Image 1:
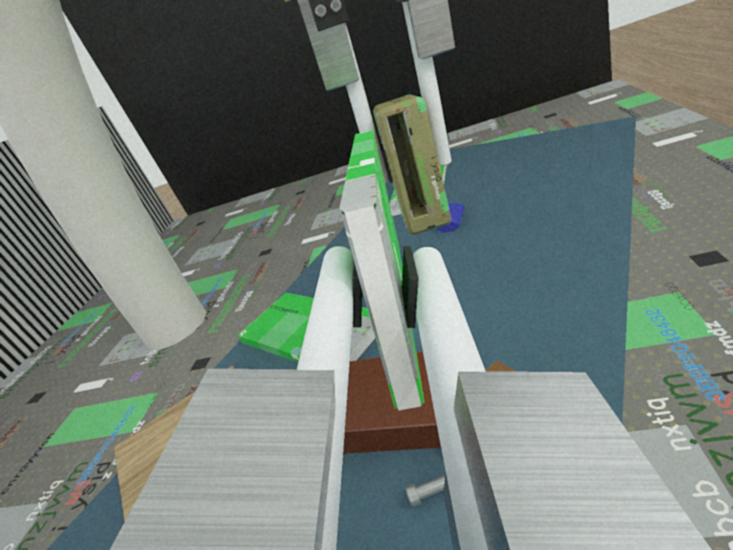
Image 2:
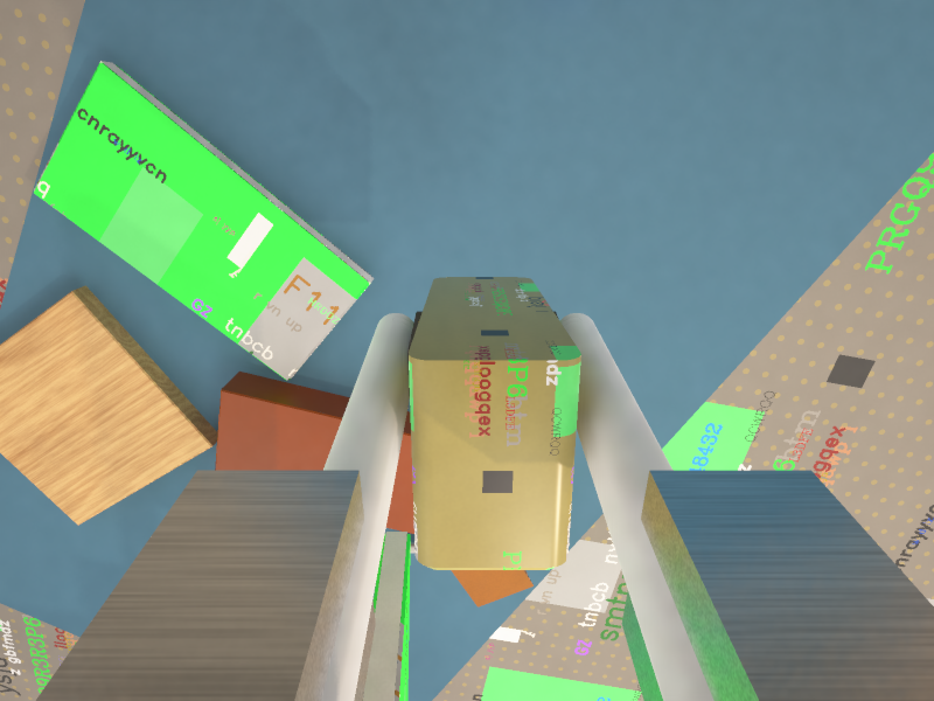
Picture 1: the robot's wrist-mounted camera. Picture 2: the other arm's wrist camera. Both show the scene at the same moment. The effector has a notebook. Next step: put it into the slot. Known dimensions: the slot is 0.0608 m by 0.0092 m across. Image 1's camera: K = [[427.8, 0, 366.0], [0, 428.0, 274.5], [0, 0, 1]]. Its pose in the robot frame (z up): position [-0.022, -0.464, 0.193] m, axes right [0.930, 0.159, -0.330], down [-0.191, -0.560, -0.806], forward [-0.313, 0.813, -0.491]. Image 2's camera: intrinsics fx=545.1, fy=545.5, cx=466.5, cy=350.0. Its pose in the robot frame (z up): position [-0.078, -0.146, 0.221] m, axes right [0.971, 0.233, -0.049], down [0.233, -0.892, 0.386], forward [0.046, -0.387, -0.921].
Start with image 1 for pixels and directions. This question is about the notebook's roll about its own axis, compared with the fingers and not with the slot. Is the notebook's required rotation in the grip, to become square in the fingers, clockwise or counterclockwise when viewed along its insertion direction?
Clockwise
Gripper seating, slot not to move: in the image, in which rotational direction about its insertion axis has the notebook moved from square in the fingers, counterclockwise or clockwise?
Counterclockwise
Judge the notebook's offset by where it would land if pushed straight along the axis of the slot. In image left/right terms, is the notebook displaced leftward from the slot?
Yes
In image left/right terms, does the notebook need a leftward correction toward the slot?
No
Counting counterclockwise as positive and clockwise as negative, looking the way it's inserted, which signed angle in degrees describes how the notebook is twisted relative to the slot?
-3.2°
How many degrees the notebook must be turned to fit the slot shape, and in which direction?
3.2° counterclockwise
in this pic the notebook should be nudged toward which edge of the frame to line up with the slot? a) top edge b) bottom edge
a
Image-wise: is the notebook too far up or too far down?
Too far down
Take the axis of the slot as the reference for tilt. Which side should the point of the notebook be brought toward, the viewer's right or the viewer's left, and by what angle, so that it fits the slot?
The viewer's left, 2.4°
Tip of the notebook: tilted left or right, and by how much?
Right by 2.4°
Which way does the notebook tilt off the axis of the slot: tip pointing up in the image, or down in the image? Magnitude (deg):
Up, 1.0 deg
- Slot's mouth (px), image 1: [408, 168]
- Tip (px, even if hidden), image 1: [378, 192]
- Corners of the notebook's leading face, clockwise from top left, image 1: [357, 134], [371, 131], [396, 243], [384, 246]
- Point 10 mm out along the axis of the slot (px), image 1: [410, 171]
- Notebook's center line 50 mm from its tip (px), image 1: [380, 224]
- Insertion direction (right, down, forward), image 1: [-0.03, -0.42, 0.91]
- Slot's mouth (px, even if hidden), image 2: [469, 475]
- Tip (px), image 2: [389, 604]
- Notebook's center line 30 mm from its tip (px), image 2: [388, 693]
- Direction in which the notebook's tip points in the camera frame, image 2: [0.04, -0.95, -0.30]
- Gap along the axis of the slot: 36 mm
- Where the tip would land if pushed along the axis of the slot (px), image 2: [382, 477]
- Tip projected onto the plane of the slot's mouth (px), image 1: [374, 177]
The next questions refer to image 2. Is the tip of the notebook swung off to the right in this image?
Yes.
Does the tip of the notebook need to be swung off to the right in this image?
No.
